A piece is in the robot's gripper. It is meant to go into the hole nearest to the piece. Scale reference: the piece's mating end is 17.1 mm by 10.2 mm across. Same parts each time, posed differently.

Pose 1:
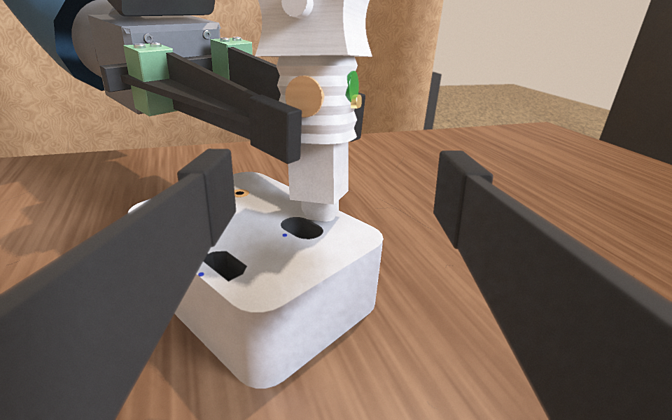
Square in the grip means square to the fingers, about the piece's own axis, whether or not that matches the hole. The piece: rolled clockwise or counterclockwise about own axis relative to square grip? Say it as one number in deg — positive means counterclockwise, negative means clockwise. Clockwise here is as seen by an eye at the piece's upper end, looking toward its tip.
24
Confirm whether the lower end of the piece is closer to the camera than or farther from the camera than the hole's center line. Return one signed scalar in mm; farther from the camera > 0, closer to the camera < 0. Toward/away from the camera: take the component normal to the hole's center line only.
7

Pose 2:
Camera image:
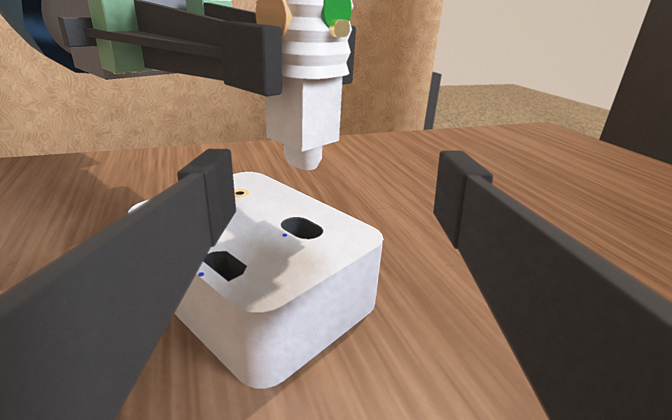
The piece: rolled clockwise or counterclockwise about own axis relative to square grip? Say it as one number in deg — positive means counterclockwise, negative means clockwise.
0
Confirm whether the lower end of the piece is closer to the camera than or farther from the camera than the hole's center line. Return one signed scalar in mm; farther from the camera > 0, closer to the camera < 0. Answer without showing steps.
0

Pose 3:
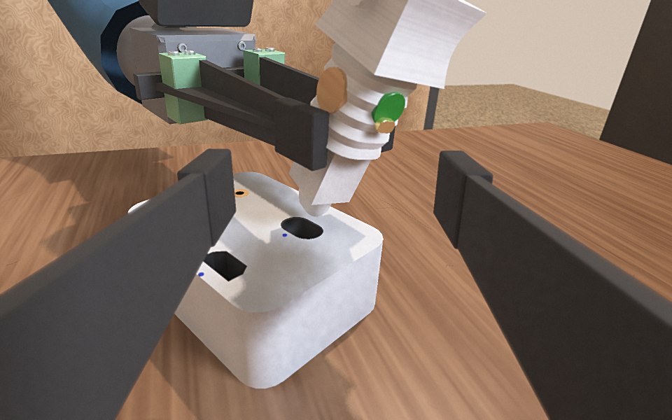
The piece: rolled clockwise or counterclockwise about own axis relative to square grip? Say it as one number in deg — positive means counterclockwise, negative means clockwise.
-7
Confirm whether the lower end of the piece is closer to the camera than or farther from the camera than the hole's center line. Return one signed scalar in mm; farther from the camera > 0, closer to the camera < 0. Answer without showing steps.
4

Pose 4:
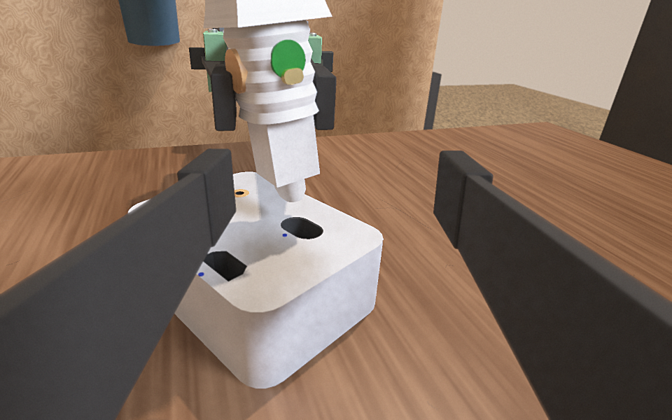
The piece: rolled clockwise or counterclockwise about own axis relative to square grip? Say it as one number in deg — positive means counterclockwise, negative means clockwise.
22
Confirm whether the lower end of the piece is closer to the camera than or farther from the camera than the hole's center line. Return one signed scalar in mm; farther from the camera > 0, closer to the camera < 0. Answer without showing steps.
5

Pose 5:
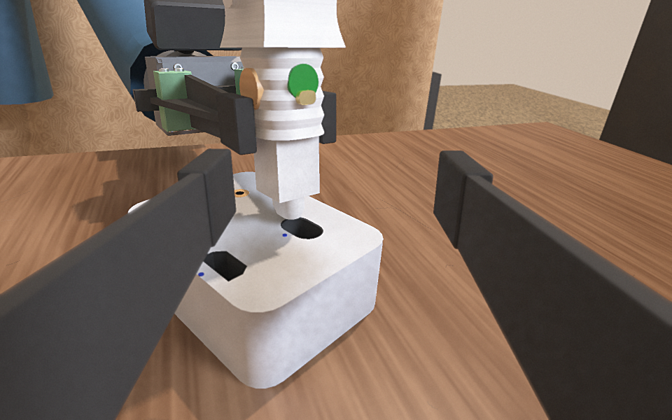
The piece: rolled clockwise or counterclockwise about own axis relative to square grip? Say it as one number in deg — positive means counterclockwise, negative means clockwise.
6
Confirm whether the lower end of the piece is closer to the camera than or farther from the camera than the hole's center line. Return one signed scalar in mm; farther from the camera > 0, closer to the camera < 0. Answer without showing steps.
5
